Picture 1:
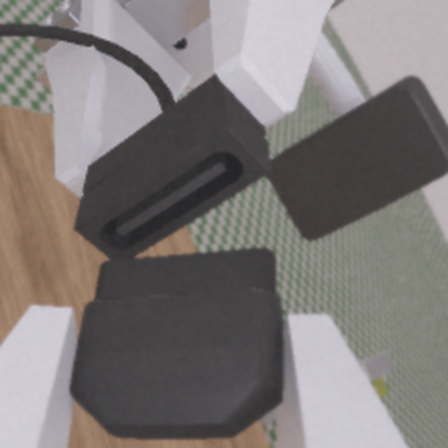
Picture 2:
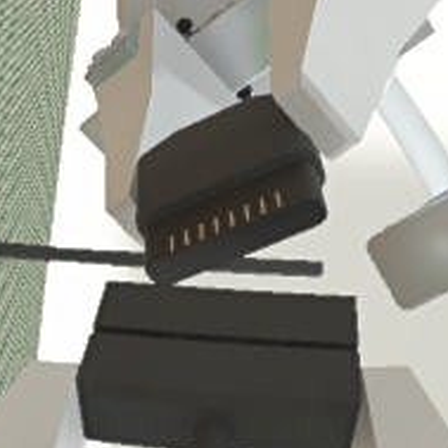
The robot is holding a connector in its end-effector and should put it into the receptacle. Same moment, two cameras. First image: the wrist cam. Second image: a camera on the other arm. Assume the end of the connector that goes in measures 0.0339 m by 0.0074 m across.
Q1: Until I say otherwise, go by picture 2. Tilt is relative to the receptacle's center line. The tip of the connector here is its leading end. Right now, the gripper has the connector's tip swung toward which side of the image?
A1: Right
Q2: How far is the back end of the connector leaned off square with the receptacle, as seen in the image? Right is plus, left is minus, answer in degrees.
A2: -10°
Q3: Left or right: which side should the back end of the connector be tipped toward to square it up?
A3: Right
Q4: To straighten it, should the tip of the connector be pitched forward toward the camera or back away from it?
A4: The tip should be pitched forward toward the camera.
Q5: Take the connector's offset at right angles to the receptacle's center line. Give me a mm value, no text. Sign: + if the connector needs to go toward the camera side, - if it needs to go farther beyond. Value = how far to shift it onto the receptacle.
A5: -6.3
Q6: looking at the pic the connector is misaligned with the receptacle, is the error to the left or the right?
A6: to the left
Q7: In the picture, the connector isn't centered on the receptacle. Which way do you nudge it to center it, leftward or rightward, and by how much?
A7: Rightward, 0.6 mm
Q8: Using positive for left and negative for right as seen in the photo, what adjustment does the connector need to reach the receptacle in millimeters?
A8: -0.6 mm
